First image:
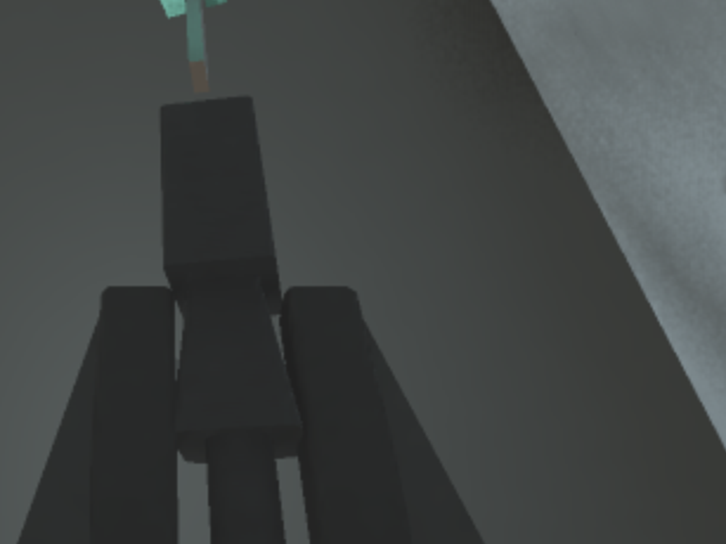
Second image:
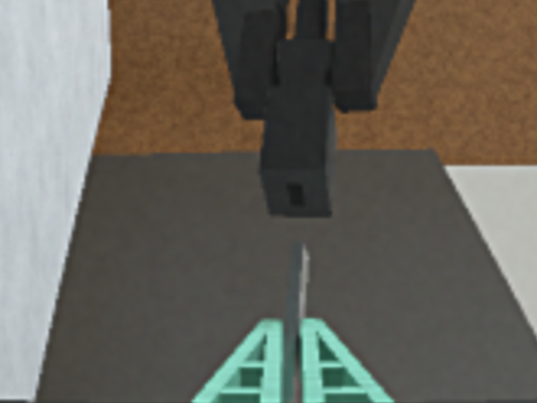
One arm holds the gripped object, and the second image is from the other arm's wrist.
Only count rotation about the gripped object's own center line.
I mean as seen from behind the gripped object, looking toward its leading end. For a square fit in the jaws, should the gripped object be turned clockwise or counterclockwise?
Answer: Clockwise
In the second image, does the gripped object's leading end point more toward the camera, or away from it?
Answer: Toward
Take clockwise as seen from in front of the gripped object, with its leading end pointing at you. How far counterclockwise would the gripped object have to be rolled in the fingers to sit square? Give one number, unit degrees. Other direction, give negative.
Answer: +9
